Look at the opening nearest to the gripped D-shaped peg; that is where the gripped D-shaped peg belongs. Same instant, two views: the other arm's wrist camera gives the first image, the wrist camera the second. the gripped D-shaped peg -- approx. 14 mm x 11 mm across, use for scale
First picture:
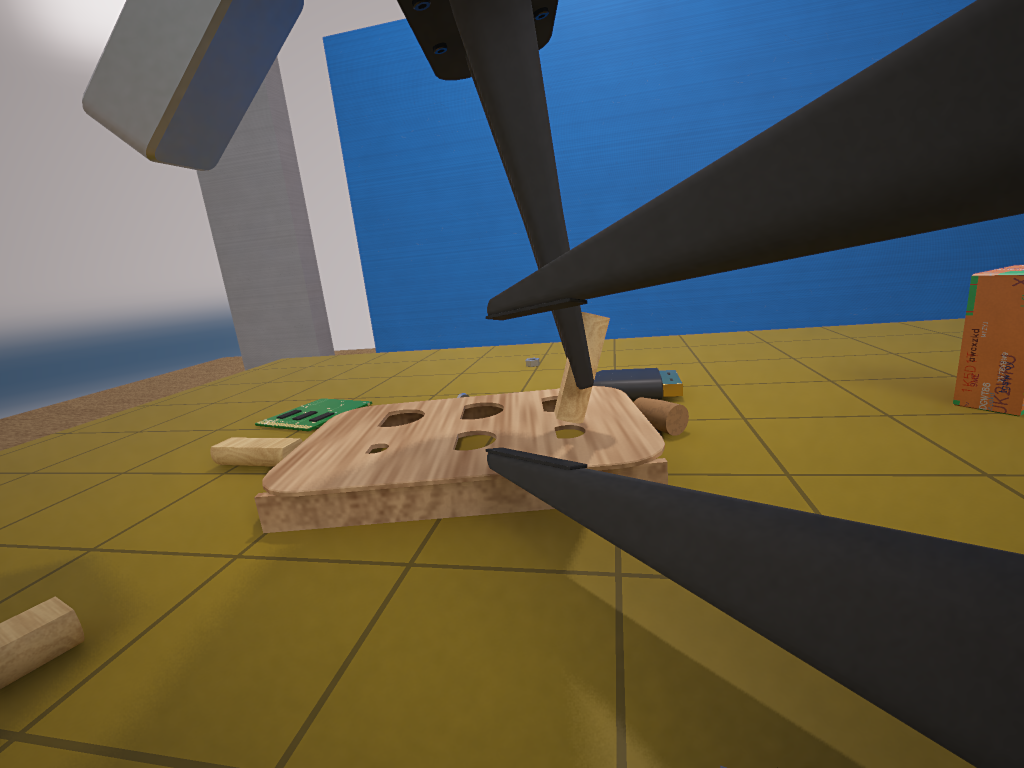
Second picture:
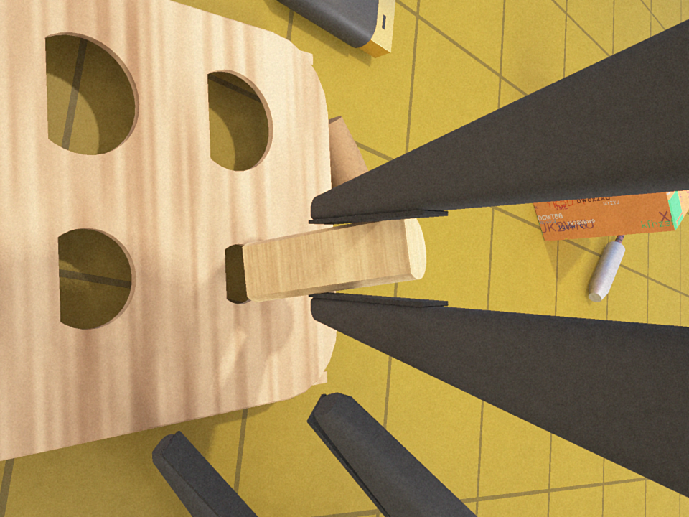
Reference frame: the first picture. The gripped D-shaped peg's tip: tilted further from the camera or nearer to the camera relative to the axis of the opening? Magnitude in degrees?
7° nearer

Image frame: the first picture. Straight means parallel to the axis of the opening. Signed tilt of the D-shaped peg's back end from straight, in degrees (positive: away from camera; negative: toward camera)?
+7°

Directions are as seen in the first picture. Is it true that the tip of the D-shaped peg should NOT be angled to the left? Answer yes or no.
yes

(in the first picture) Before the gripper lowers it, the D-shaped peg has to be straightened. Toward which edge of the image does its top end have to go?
Left
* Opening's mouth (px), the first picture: (566, 431)
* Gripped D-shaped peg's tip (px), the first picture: (565, 417)
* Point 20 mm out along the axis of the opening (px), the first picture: (563, 381)
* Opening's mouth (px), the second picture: (240, 273)
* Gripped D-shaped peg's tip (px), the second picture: (254, 272)
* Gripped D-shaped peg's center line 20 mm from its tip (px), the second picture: (329, 259)
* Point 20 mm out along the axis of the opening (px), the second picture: (295, 270)
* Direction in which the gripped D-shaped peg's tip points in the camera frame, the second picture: [-0.89, 0.15, 0.43]
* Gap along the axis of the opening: 5.7 mm
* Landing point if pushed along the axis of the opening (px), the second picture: (239, 273)
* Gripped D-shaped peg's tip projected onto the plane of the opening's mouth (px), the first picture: (566, 431)

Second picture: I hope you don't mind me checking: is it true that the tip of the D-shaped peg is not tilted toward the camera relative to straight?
No

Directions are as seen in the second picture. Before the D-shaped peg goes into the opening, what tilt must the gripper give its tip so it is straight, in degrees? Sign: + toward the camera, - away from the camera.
-18°

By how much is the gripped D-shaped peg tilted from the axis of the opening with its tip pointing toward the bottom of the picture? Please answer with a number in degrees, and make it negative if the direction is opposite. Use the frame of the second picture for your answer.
+5

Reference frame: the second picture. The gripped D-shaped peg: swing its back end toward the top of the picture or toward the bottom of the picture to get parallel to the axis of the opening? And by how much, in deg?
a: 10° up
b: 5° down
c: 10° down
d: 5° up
b
